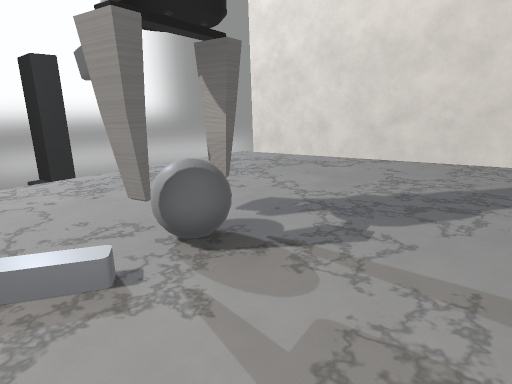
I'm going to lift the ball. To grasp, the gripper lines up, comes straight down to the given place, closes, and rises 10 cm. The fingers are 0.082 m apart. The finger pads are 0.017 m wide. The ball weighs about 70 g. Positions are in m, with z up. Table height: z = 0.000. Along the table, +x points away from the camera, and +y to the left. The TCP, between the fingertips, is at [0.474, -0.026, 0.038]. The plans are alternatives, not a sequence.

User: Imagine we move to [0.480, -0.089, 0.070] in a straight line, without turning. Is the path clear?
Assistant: Yes

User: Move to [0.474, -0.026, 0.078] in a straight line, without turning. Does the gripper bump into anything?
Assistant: No

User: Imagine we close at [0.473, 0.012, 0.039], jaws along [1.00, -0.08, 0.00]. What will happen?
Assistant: The fingers miss it, and close on air.

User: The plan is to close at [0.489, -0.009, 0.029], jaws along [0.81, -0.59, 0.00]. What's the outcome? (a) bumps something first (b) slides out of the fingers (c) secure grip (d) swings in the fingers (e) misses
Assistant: b

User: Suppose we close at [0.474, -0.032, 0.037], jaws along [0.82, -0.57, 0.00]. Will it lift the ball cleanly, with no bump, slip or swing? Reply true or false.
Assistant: true

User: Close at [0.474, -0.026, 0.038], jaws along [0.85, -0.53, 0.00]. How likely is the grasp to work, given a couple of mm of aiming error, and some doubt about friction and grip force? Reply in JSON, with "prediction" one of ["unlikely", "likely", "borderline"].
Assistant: {"prediction": "borderline"}

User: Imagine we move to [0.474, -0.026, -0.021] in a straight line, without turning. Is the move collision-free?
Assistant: No.

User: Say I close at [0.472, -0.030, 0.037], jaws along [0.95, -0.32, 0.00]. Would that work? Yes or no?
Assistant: Yes

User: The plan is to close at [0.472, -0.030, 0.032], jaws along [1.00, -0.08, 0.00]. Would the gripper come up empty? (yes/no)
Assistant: no

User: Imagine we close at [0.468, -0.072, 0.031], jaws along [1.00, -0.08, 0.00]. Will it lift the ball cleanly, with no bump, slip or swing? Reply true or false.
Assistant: false

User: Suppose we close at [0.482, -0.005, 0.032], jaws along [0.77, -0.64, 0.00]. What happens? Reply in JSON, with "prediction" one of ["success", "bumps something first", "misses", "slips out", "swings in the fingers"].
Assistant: {"prediction": "slips out"}

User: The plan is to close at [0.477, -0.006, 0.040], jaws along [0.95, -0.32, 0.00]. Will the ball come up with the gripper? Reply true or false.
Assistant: false

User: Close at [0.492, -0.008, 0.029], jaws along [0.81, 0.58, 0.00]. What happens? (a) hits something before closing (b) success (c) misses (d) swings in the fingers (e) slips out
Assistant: a

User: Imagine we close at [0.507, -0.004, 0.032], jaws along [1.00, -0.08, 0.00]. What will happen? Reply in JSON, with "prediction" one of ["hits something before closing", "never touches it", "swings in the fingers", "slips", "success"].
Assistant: {"prediction": "hits something before closing"}
